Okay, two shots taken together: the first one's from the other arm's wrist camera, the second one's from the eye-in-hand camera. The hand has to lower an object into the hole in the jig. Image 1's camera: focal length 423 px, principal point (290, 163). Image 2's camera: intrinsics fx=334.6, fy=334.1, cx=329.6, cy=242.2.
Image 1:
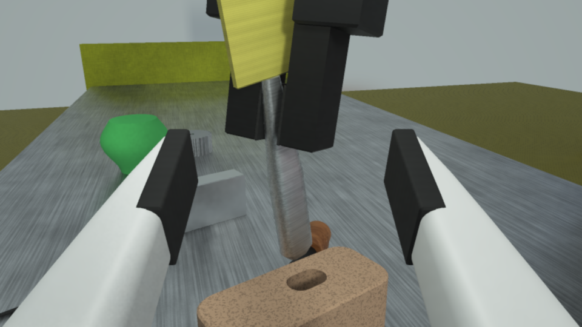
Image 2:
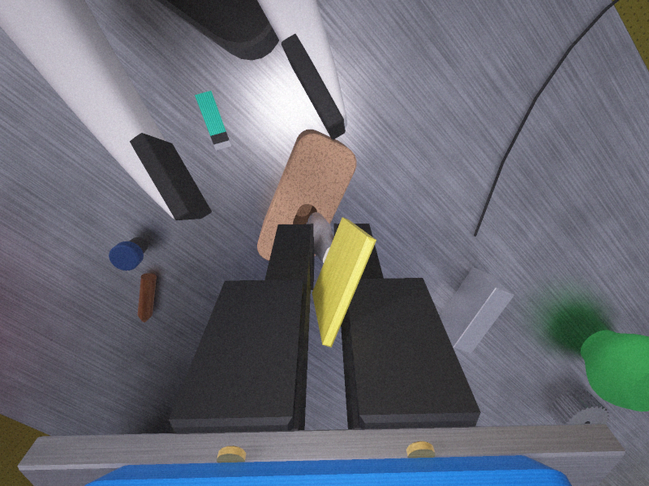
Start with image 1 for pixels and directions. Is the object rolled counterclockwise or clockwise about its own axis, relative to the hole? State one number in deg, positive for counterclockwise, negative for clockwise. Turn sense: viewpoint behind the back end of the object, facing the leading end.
1.6
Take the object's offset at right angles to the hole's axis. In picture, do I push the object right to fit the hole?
Yes
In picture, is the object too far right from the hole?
No
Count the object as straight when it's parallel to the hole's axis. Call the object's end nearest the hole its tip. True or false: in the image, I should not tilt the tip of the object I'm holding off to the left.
False
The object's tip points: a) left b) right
b
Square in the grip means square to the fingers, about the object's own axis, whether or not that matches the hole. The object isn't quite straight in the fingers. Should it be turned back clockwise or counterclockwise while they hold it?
It should be turned back counterclockwise, 22.2 degrees.
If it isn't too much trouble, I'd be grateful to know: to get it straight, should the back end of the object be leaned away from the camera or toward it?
Away
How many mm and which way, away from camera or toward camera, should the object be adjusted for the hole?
2 mm toward the camera.
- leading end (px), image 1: (297, 253)
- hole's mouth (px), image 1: (306, 279)
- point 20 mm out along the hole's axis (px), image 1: (307, 240)
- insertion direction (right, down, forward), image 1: [0.01, 0.95, 0.32]
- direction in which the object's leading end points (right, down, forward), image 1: [0.13, 0.88, 0.45]
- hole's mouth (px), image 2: (305, 218)
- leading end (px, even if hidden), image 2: (313, 224)
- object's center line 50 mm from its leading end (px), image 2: (321, 240)
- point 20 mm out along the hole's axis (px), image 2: (305, 229)
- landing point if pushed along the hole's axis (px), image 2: (312, 218)
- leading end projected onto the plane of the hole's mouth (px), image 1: (297, 276)
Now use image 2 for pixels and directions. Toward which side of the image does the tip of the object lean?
Left
